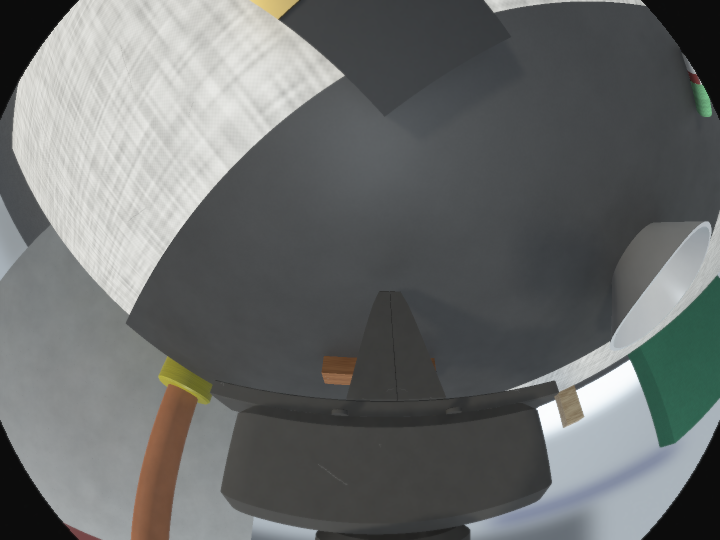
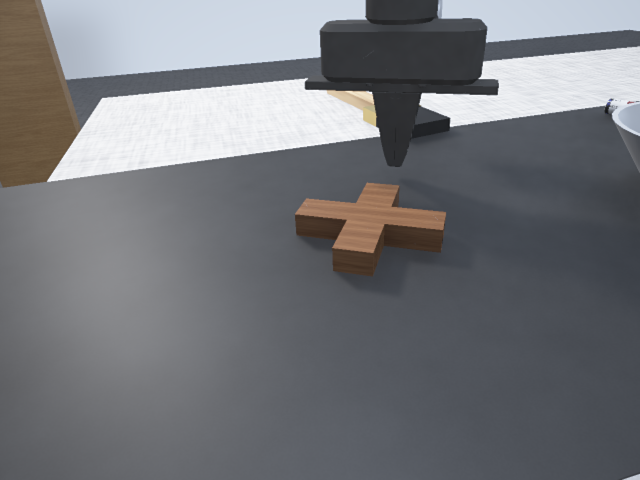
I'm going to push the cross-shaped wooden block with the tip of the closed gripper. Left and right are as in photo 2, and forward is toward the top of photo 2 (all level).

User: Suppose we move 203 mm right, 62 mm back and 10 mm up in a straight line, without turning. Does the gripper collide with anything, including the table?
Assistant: Yes
